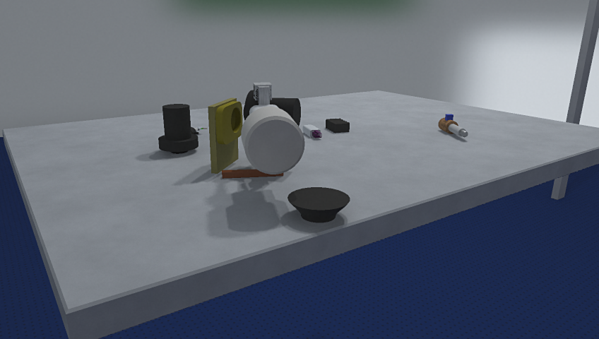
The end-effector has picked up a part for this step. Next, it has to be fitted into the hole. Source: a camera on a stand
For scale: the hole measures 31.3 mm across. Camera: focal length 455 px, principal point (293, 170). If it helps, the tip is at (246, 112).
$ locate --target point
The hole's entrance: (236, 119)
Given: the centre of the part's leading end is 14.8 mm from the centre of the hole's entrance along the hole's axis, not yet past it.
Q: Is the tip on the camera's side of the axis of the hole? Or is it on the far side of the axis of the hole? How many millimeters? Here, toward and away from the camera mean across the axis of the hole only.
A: Can't tell exactly from this view: somewhere between 8.0 mm to the camera's side and 7.0 mm to the far side. I'd look again from closer, or from another side.
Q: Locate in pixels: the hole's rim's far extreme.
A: (240, 120)
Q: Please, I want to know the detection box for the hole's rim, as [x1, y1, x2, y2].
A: [231, 107, 240, 132]
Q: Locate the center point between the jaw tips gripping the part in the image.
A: (257, 111)
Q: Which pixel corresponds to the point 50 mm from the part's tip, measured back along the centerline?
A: (284, 113)
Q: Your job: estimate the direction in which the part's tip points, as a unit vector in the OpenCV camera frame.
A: [-0.96, -0.06, 0.26]
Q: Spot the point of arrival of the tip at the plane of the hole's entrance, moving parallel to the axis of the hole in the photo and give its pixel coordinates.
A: (236, 111)
